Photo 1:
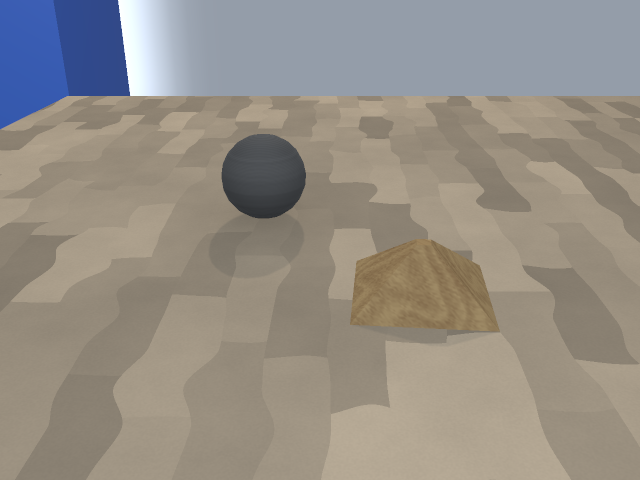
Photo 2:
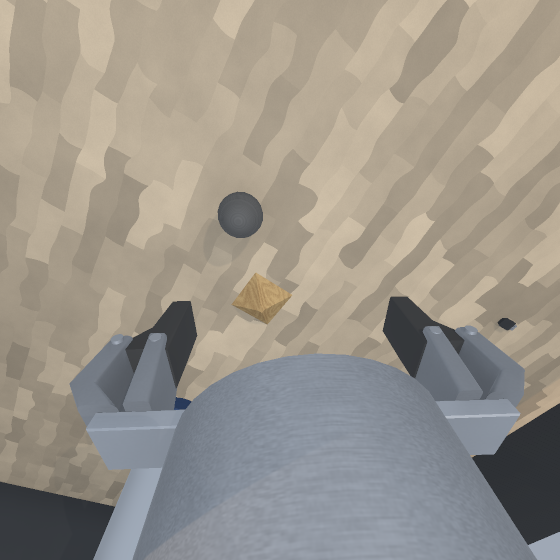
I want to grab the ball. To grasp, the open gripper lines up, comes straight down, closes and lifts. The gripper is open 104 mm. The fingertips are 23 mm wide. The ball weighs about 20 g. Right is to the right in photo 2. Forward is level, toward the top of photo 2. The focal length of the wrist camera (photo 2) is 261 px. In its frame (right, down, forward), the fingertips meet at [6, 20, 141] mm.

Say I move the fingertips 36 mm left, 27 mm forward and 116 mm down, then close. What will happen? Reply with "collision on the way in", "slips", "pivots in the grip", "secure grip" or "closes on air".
secure grip

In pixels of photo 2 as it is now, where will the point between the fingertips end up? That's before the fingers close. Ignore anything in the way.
[241, 215]

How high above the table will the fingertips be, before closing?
22 mm

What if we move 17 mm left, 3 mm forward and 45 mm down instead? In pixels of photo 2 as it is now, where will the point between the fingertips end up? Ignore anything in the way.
[262, 274]

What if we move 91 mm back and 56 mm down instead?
[284, 363]
